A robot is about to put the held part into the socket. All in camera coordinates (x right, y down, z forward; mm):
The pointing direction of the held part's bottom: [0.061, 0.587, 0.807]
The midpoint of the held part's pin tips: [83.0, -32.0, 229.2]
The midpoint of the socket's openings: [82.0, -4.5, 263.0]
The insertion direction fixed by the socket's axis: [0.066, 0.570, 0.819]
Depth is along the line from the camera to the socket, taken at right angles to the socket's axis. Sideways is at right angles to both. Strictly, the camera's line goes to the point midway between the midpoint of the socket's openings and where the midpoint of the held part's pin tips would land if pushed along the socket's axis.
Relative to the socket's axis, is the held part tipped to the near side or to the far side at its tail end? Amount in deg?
1° to the far side
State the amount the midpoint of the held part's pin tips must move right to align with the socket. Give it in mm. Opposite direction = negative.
-2.2
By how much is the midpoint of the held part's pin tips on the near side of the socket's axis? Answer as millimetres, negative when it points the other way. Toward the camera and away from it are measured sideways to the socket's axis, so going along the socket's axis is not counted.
-4.6
